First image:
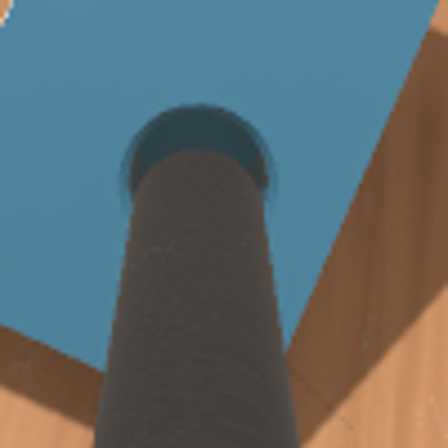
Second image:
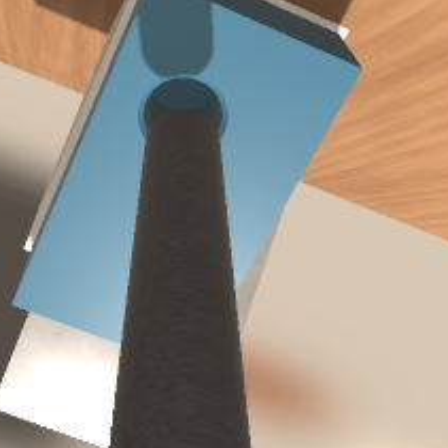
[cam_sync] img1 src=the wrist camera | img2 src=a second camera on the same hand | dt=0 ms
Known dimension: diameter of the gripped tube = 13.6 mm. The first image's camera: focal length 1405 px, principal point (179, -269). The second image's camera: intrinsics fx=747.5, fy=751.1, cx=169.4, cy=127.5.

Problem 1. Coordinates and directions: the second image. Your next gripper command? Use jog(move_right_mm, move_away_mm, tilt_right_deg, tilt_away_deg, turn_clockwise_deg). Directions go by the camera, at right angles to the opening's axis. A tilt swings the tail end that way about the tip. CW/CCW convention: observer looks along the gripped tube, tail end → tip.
jog(0.0, -0.2, 0, 0, 0)
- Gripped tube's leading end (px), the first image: (197, 215)
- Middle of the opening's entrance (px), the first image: (198, 184)
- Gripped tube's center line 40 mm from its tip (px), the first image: (196, 375)
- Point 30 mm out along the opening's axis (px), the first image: (197, 277)
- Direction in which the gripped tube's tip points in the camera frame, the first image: [0.02, 0.05, 1.00]
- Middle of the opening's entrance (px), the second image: (182, 117)
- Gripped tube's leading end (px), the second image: (182, 143)
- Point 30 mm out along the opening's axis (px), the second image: (182, 188)
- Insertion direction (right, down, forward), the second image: [0.02, -0.39, 0.92]
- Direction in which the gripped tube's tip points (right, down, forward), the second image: [0.02, -0.40, 0.92]
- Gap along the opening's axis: 12.1 mm
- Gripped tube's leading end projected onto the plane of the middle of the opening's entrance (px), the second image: (182, 117)
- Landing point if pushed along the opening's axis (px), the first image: (198, 183)

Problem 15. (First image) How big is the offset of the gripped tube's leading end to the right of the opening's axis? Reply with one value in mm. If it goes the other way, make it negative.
0.0
